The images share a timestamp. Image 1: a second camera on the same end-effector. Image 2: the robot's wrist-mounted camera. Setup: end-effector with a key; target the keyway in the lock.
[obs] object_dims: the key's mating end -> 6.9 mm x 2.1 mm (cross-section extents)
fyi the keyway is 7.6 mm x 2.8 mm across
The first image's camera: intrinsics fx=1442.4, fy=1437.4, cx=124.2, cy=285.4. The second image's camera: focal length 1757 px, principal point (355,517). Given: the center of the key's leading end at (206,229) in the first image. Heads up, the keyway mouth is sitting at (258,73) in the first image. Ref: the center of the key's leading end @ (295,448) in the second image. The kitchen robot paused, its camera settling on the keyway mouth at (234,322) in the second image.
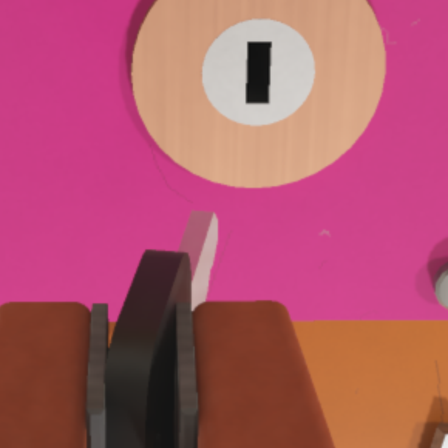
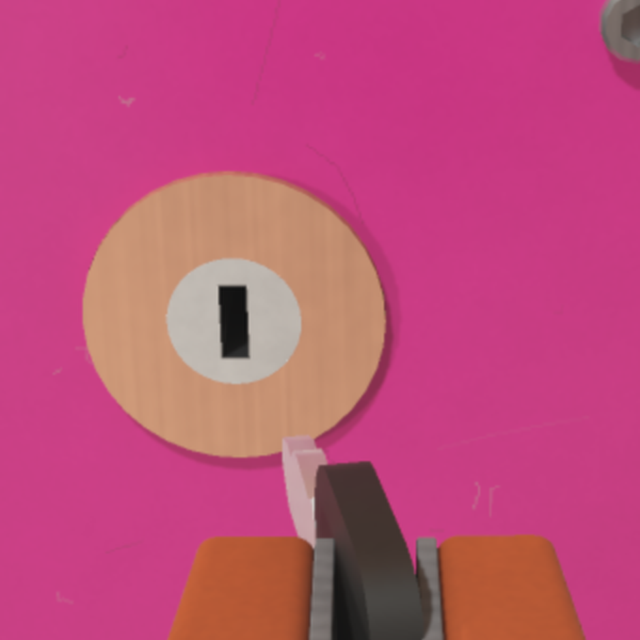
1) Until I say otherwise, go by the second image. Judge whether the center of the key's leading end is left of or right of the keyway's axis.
Right
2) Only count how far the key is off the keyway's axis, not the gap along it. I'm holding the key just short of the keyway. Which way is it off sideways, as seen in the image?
Right.
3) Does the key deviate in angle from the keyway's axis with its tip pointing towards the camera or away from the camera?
Away
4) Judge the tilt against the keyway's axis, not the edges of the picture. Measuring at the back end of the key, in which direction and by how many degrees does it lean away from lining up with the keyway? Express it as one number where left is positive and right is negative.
-10°
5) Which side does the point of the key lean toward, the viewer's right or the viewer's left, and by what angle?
The viewer's left, 10°
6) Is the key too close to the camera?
Yes.
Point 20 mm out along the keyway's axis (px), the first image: (272,141)
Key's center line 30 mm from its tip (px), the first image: (151,403)
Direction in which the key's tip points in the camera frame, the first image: [0.19, -0.48, 0.85]
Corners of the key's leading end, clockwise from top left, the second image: (281,437), (308,435), (308,459), (282,461)
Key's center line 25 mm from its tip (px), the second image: (350,609)
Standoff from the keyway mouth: 34 mm
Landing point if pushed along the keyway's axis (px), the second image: (308,289)
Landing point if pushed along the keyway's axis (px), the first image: (194,100)
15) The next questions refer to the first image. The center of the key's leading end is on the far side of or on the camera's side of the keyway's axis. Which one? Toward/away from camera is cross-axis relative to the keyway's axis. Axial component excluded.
Far side
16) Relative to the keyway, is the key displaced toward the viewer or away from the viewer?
Away from the viewer
